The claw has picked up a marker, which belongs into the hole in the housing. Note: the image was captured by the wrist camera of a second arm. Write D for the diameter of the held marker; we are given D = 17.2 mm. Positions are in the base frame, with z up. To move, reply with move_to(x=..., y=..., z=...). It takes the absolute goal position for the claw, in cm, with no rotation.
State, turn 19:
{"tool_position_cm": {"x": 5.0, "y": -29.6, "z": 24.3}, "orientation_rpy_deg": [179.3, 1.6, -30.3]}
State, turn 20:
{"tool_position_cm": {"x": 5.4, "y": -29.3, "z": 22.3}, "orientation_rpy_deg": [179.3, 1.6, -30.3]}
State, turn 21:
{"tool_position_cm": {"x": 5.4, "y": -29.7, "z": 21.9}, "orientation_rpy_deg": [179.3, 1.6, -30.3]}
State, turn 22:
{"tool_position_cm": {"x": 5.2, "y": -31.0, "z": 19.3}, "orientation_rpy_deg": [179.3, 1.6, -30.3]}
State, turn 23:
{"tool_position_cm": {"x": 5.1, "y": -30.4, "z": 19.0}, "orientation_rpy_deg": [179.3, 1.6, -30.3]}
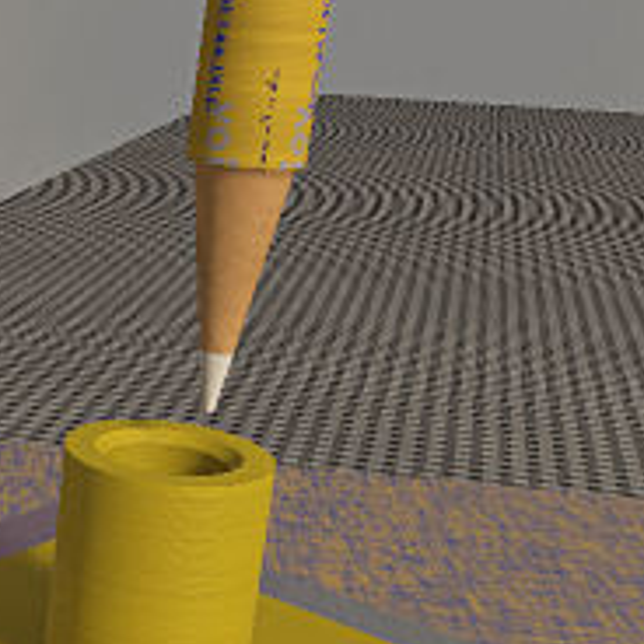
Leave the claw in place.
move_to(x=5.1, y=-30.4, z=19.0)
